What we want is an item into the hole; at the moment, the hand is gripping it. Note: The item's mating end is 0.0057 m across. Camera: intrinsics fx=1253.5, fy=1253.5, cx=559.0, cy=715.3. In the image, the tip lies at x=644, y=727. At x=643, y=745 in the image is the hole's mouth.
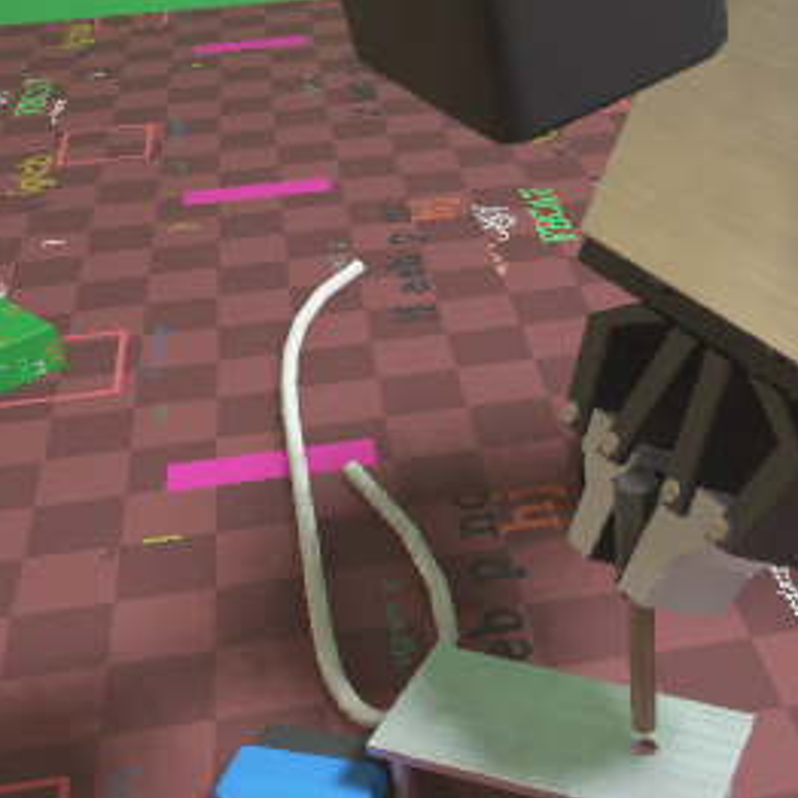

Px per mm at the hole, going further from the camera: 3.0
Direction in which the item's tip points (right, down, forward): [0.07, 0.75, 0.66]
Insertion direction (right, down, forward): [0.03, 0.73, 0.68]
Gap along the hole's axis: 5.5 mm
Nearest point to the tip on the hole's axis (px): x=644, y=728
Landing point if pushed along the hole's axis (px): x=644, y=745
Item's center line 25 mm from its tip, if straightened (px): x=646, y=643
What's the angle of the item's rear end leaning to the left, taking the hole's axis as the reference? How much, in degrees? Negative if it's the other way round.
2
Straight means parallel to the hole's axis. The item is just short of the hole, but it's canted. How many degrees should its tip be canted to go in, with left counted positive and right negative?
+2°
